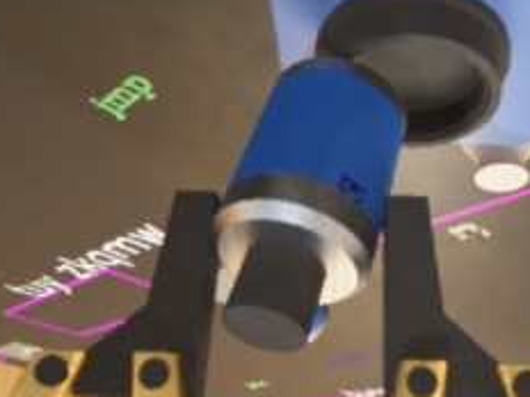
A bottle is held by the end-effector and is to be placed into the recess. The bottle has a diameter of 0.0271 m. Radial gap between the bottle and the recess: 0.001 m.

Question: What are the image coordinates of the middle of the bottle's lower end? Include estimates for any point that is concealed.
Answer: (340, 106)
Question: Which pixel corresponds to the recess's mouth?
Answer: (409, 98)
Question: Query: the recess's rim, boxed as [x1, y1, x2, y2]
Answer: [336, 47, 483, 139]
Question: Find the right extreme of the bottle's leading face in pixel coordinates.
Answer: (397, 115)
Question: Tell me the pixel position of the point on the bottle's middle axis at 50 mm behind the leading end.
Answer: (265, 326)
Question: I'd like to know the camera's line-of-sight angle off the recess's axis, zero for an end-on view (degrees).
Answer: 52 deg
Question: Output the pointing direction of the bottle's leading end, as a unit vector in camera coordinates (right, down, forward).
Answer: [0.23, -0.74, 0.63]
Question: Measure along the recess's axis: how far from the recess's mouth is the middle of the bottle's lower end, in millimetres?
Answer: 3 mm
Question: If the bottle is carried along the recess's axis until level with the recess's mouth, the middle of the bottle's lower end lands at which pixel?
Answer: (341, 94)
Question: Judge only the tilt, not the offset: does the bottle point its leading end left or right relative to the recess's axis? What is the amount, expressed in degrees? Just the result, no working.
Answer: Right, 8 deg
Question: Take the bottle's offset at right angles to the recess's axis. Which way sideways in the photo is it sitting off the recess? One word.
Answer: left
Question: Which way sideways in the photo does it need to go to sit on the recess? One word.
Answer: right
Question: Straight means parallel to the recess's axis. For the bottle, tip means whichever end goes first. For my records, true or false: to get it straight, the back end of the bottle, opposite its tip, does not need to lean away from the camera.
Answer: False
